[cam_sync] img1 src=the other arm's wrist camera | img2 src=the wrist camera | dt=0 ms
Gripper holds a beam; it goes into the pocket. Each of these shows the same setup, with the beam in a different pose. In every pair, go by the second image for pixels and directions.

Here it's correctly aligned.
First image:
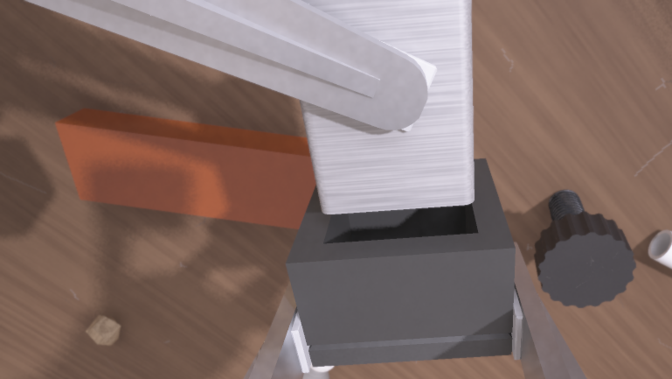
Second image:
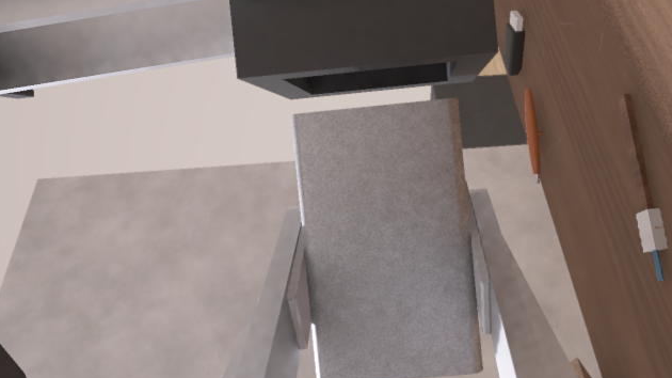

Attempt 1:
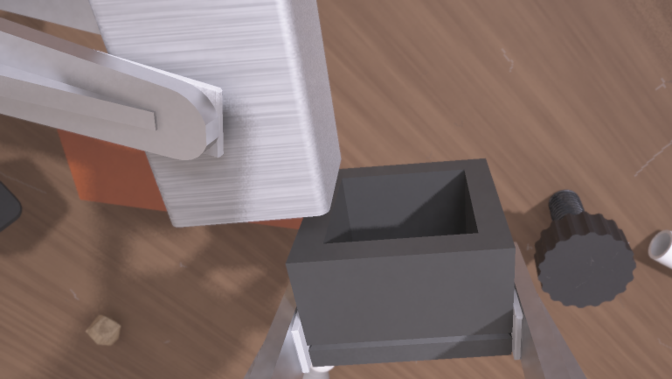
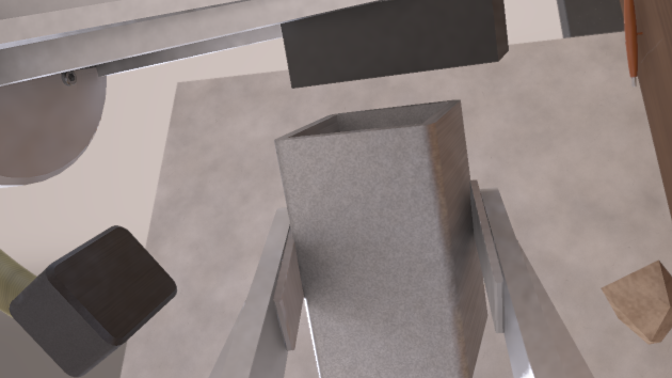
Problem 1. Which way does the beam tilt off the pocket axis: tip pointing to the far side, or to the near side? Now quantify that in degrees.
Near side, 0.4°
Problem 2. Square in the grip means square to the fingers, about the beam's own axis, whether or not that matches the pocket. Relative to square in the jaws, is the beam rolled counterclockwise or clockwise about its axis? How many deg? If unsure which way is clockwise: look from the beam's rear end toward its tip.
Counterclockwise, 14.7°
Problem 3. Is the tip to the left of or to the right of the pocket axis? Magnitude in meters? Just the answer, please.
Left, 0.010 m
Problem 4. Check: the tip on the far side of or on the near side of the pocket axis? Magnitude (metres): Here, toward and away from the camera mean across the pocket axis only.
Near side, 0.027 m
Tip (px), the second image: (373, 118)

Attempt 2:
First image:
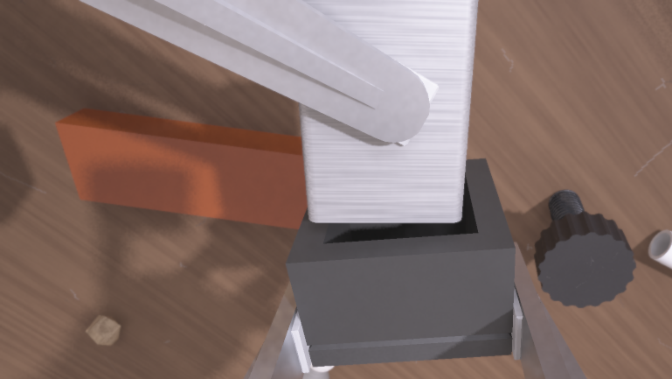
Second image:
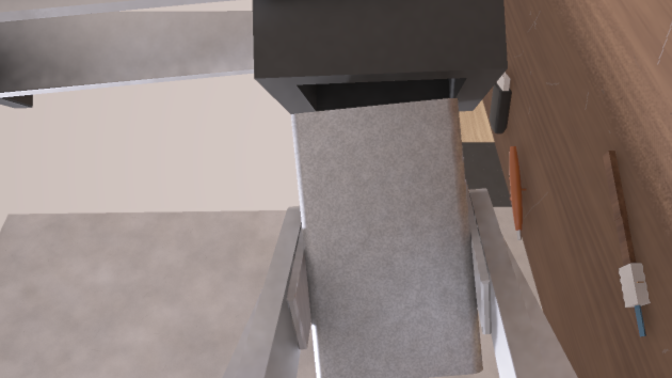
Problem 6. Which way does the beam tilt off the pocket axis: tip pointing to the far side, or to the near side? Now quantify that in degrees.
Near side, 5.8°
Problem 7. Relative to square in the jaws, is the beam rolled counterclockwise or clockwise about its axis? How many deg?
0.0°
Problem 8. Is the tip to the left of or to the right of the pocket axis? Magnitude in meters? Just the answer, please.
Left, 0.001 m
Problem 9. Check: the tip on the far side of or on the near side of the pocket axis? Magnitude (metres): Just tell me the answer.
Near side, 0.003 m
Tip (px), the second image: (378, 111)

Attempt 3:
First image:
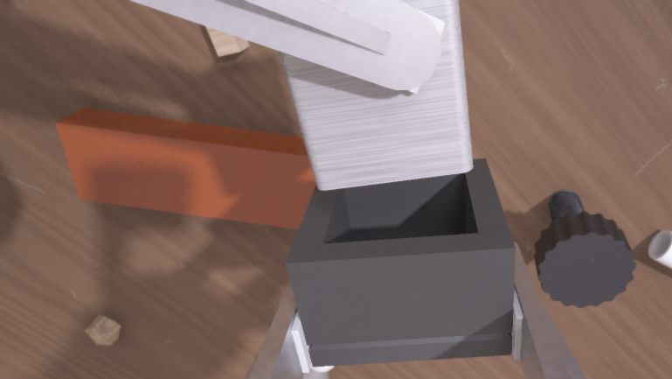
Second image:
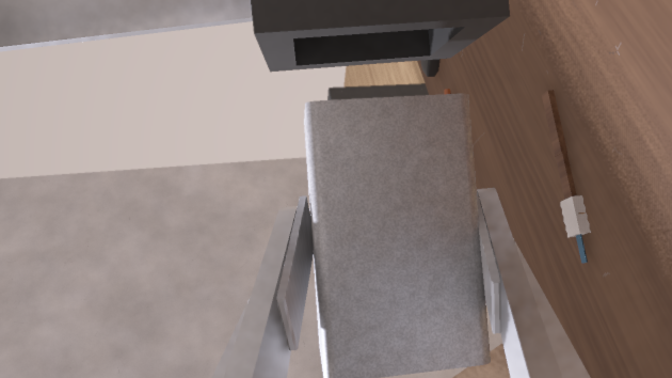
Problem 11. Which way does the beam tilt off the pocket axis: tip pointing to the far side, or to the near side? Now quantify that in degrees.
Far side, 4.1°
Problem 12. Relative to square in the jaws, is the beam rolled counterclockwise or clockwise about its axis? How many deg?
Clockwise, 11.3°
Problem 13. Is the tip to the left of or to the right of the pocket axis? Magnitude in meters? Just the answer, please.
0.000 m
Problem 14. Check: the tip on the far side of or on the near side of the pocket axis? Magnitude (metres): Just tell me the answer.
0.000 m
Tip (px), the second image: (379, 109)

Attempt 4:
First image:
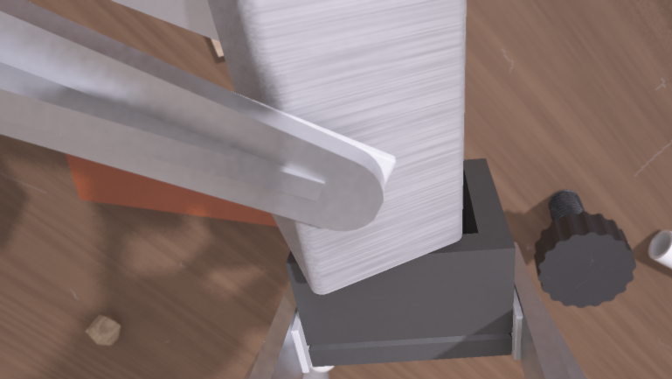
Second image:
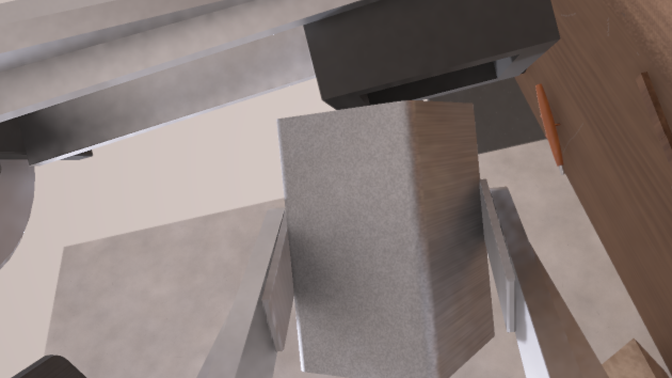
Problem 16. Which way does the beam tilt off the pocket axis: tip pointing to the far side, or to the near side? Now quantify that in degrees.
Near side, 1.5°
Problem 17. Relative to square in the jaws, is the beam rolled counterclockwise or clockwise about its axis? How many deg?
Counterclockwise, 27.6°
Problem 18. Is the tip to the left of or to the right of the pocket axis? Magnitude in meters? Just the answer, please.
Left, 0.013 m
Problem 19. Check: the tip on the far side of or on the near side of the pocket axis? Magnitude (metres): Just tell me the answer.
Near side, 0.008 m
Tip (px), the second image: (378, 111)
